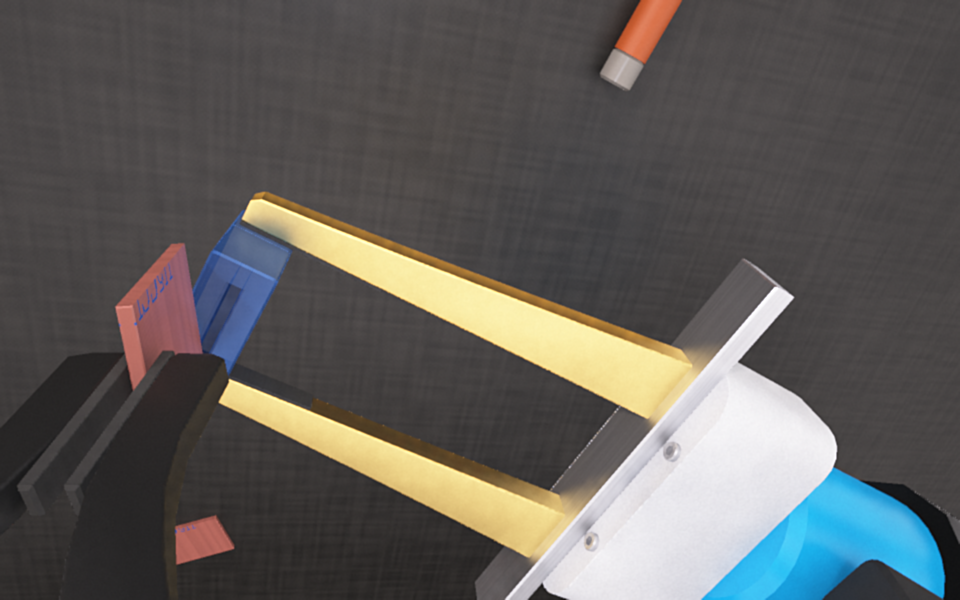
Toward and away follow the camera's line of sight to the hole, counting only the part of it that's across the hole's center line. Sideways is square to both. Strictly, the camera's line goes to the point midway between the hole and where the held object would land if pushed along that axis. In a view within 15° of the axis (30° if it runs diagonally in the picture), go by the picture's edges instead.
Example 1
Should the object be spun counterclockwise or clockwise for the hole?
Clockwise

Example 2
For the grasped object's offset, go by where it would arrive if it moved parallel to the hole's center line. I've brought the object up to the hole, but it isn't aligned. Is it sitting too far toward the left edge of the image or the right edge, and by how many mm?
The left edge, 6 mm

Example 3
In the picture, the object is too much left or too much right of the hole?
Too much left

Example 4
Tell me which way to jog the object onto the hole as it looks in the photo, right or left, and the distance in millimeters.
Right, 6 millimeters

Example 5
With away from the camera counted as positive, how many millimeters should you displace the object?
5 mm

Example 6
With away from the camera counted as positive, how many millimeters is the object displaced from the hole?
-5 mm

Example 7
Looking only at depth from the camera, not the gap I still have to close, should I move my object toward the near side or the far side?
Toward the far side.

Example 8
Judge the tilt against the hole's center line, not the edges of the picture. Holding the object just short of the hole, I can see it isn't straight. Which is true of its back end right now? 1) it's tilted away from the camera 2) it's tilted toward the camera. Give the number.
2

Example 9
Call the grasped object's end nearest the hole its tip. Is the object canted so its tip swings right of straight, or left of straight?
Left

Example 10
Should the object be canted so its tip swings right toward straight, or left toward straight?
Right

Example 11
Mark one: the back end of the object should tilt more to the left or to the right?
left
